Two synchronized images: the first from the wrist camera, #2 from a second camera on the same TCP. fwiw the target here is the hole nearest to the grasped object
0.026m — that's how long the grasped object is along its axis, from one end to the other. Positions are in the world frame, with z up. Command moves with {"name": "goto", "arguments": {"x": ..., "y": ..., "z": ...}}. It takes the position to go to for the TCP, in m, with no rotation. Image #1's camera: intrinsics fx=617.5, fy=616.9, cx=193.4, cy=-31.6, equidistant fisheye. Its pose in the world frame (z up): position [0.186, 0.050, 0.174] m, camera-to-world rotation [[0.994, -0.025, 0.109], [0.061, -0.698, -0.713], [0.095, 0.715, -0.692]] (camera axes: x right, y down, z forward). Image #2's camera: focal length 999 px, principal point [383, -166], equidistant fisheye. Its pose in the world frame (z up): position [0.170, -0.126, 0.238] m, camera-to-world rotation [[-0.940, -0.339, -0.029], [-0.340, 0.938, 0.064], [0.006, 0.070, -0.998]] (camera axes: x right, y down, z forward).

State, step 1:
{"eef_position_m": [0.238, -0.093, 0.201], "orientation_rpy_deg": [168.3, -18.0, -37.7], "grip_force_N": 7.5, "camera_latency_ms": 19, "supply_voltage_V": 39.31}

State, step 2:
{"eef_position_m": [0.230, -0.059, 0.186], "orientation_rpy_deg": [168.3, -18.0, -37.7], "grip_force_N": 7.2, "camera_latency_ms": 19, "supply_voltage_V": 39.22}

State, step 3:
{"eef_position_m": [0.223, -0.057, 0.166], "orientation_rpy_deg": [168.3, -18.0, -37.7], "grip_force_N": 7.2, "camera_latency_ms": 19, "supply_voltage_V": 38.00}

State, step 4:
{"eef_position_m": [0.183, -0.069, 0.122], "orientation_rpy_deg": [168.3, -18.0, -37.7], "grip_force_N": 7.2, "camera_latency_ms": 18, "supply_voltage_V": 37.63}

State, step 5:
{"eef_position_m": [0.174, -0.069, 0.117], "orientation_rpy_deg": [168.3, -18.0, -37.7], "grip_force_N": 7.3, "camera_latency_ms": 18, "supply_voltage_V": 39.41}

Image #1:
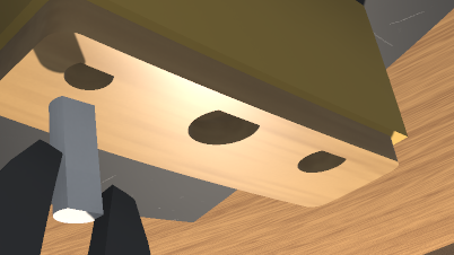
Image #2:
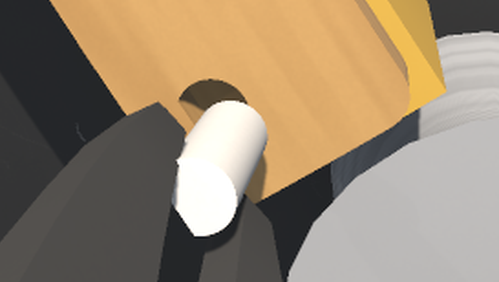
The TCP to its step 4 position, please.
{"name": "goto", "arguments": {"x": 0.183, "y": -0.069, "z": 0.122}}
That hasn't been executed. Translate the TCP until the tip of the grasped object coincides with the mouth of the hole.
{"name": "goto", "arguments": {"x": 0.178, "y": -0.068, "z": 0.110}}
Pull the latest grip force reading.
7.3 N
